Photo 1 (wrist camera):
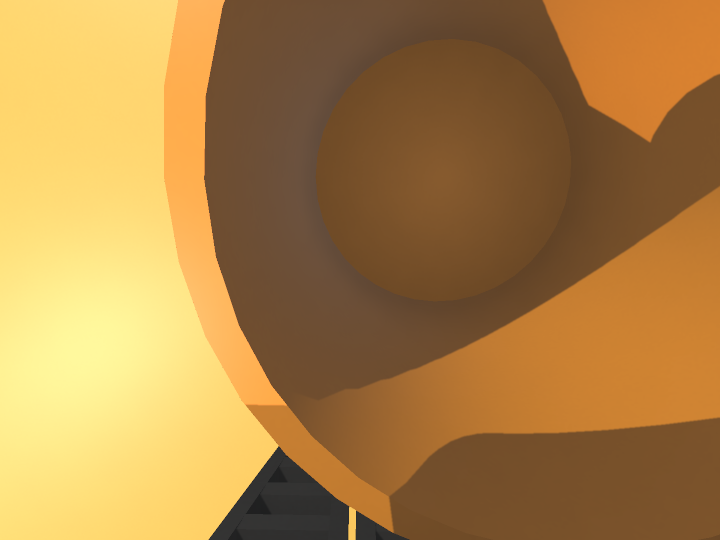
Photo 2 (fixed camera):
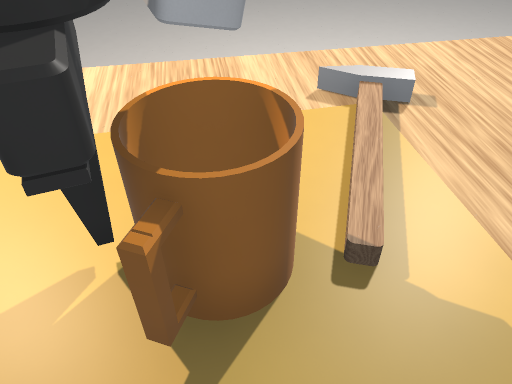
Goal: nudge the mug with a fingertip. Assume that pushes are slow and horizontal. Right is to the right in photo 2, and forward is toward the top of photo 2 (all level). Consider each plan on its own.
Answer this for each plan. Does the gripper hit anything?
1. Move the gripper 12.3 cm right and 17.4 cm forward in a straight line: Yes
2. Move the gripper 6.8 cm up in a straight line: No
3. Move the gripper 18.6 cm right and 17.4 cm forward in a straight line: Yes
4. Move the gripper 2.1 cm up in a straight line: No
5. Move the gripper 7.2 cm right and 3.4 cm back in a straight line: Yes
